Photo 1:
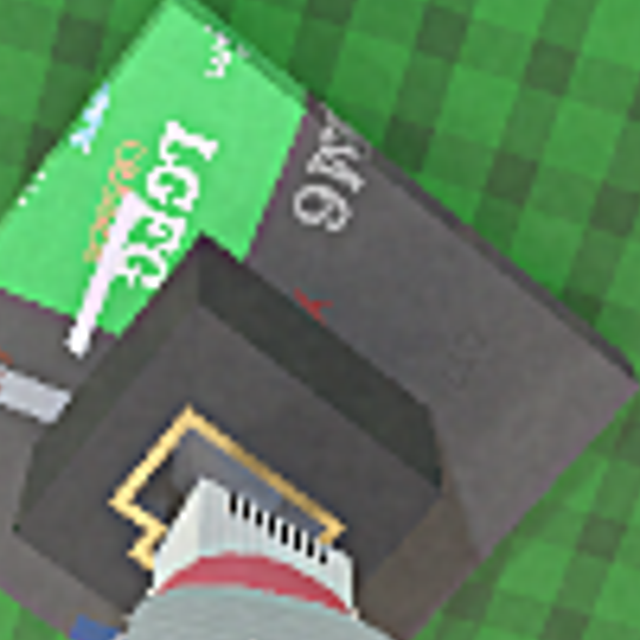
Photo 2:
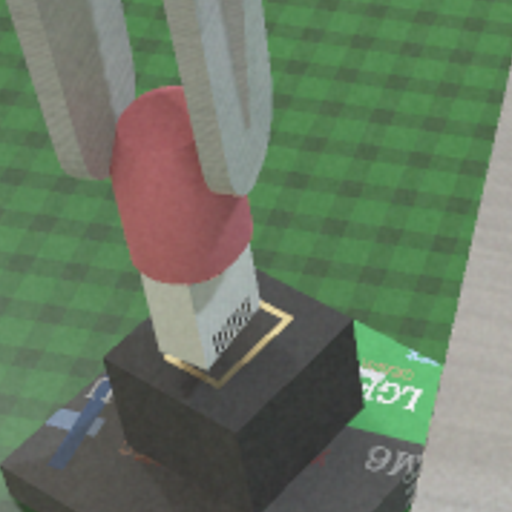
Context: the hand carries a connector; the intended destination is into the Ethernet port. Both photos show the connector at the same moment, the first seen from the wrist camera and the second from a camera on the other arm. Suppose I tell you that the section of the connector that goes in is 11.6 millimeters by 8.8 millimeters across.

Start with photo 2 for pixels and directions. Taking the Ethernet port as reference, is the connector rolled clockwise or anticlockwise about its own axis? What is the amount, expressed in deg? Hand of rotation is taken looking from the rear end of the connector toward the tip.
Anticlockwise, 8 deg
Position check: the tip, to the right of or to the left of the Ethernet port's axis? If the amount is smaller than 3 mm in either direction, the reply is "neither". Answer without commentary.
neither
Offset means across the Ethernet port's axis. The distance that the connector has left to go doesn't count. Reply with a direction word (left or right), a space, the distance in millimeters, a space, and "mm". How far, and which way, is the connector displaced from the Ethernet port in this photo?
left 1.8 mm
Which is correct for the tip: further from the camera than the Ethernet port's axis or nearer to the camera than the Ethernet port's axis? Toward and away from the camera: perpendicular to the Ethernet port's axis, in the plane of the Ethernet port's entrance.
Nearer
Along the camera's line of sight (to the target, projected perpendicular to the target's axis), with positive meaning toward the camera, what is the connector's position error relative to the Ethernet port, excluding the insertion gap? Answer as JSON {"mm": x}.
{"mm": 1.4}
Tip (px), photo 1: [252, 555]
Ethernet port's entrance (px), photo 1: [227, 513]
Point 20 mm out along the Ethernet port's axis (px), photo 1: [223, 635]
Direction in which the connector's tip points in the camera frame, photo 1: [-0.01, -0.52, 0.86]
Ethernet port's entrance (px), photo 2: [229, 338]
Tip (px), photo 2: [211, 329]
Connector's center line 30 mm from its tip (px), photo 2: [171, 146]
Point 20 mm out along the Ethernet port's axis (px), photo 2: [205, 222]
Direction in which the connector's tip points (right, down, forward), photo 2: [-0.02, 0.68, 0.73]
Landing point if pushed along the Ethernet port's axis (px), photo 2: [215, 349]
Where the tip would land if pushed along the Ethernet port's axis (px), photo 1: [252, 534]
